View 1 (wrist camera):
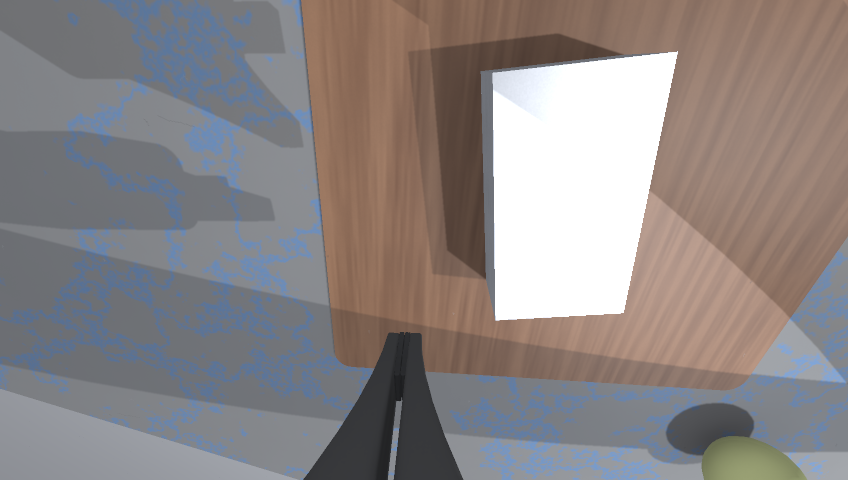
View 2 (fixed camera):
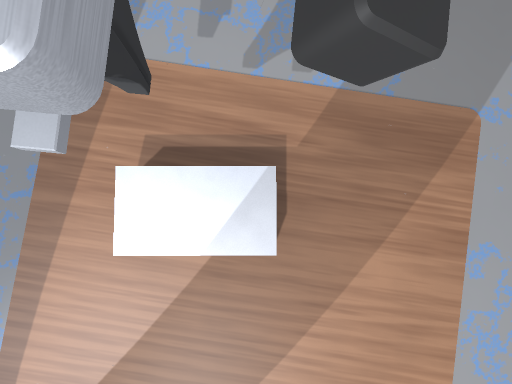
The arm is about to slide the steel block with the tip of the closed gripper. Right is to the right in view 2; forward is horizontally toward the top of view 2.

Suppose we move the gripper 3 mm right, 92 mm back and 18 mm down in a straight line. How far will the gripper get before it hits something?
All the way
